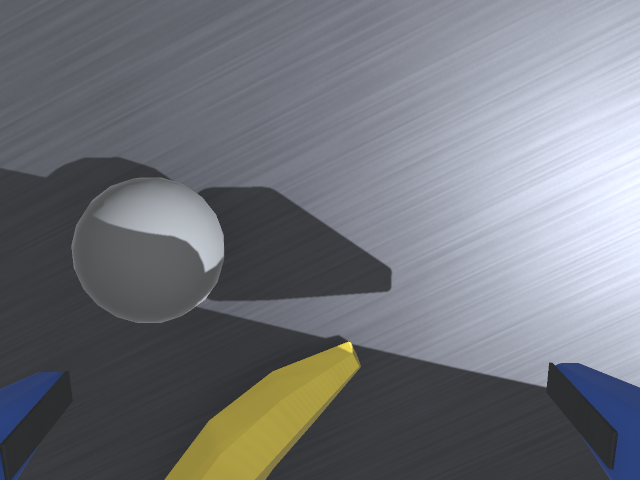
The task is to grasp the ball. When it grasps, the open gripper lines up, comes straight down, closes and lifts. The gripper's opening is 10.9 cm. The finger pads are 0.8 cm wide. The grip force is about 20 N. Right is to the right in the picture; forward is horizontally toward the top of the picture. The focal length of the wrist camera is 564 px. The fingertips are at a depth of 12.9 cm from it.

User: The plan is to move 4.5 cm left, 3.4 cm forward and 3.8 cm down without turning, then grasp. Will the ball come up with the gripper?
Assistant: Yes.

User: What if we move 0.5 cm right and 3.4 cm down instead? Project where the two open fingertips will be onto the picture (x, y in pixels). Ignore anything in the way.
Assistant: [137, 327] and [516, 321]

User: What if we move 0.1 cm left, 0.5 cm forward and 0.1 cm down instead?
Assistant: [67, 364] and [543, 356]
